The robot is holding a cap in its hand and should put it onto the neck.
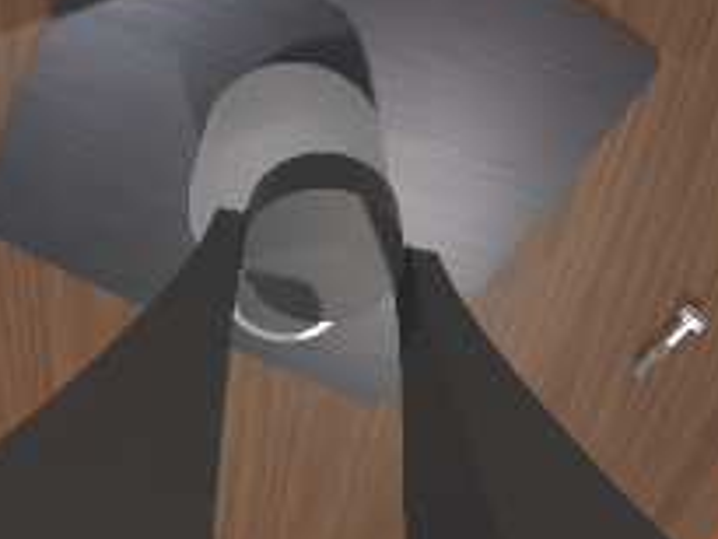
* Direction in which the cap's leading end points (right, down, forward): [0.00, -0.51, 0.86]
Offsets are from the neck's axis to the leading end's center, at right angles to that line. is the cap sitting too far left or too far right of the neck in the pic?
too far right
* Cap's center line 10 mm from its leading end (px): (322, 247)
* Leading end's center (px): (322, 218)
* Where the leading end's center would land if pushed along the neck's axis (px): (322, 215)
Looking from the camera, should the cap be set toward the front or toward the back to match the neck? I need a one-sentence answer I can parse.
It should be set toward the back.
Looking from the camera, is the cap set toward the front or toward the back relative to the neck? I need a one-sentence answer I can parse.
It is set toward the front.
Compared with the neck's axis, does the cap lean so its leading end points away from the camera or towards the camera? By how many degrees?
0°
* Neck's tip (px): (284, 296)
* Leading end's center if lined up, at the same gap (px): (284, 300)
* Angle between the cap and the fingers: 0°
